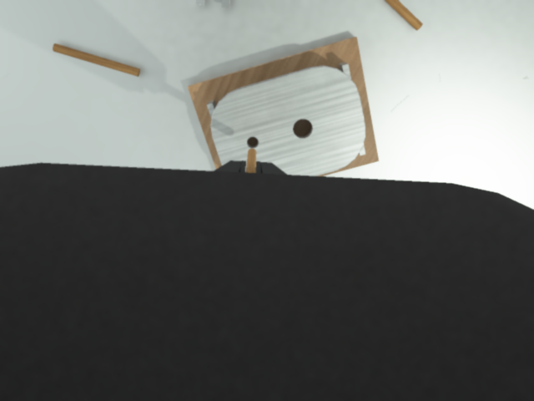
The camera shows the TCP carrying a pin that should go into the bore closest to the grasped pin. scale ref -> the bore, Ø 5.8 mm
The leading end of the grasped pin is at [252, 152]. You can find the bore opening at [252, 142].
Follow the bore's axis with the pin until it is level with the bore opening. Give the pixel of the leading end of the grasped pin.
[252, 144]
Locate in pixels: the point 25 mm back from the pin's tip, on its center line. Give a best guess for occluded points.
[251, 169]
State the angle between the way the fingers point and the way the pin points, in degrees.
7 degrees
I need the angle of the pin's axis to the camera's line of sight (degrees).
17 degrees
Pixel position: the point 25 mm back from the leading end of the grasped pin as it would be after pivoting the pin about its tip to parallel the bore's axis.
[251, 169]
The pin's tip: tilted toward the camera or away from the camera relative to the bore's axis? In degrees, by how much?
0 degrees
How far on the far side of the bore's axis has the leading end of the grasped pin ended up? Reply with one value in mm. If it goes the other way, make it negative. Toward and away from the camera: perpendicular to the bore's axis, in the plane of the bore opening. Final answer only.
+1
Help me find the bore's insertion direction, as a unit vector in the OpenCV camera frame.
[-0.01, -0.39, 0.92]
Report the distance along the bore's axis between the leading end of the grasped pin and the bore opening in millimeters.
15 mm
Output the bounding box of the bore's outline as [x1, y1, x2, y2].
[247, 137, 258, 148]
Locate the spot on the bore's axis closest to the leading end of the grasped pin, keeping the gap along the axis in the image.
[252, 150]
